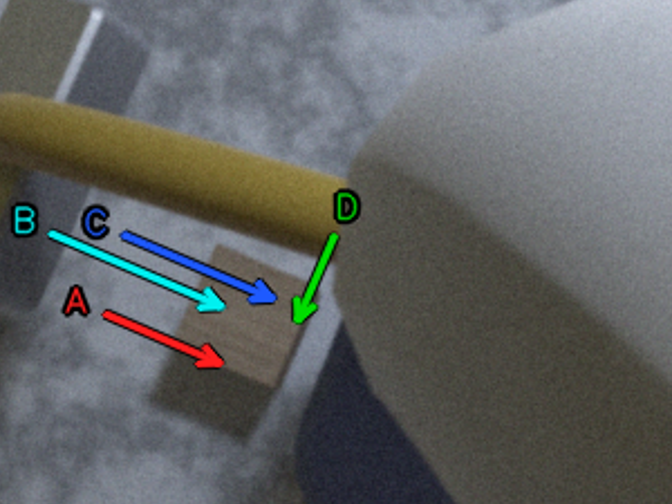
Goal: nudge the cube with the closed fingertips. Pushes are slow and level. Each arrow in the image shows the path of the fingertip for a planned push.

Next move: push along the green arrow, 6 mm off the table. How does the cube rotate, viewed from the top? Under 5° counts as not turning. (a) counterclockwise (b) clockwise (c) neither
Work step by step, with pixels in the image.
The push goes from [334, 236] to [298, 319].
In the image, it goes mostly down.
The center of mass is at [249, 319].
The push's line passes right of the center of mass.
Pushing down, right of the center of mass, turns it clockwise.
Answer: b
